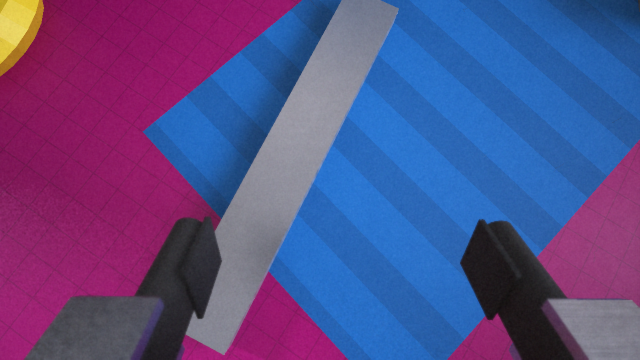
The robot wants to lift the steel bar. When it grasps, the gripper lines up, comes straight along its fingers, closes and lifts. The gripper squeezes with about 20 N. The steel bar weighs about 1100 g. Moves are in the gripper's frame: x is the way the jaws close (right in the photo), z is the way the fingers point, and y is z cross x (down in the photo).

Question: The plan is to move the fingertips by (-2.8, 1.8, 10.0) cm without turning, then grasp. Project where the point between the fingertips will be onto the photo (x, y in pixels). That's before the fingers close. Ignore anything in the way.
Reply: (288, 146)

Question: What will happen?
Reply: It slips out of the fingers as they lift.

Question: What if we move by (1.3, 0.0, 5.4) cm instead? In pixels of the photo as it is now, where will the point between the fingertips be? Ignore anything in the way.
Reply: (362, 159)

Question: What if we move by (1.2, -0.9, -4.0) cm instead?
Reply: (415, 349)

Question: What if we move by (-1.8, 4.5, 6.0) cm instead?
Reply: (301, 218)

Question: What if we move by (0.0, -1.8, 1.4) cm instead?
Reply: (344, 174)
